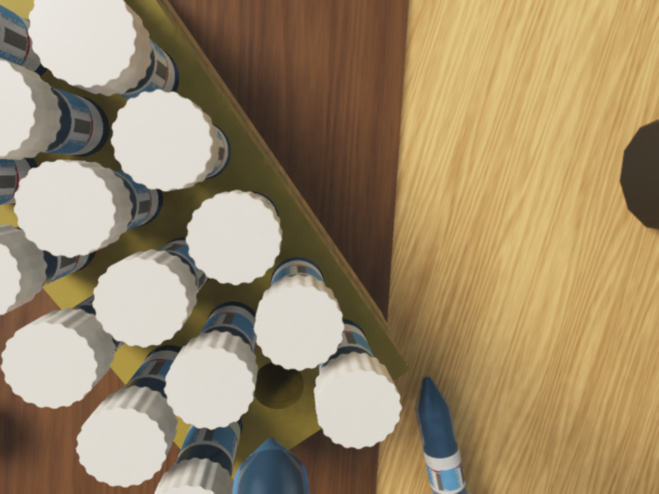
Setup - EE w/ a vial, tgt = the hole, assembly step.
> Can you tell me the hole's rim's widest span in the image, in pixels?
52

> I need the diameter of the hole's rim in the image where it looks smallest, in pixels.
47

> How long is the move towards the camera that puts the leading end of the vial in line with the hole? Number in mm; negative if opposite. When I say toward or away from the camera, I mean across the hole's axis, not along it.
-1.2

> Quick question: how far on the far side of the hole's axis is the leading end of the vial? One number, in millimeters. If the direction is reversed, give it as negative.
-1.2

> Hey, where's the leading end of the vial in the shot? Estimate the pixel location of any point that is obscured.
[271, 445]

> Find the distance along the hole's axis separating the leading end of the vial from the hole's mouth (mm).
32.8

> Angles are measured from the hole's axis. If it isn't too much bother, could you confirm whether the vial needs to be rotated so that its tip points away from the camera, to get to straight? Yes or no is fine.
No

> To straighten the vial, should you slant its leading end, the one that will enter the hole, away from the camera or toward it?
toward

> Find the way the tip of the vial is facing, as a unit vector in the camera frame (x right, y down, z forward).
[-0.12, -0.12, 0.99]

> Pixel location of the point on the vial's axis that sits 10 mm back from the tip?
[271, 471]

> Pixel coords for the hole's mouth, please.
[278, 385]

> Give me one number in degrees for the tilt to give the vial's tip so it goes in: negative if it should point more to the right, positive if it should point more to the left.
-2°

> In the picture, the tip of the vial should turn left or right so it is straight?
right

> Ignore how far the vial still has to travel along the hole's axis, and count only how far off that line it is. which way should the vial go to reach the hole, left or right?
right

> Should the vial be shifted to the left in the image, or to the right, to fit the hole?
It should be shifted to the right.

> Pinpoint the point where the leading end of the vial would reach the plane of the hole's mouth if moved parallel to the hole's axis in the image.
[276, 381]
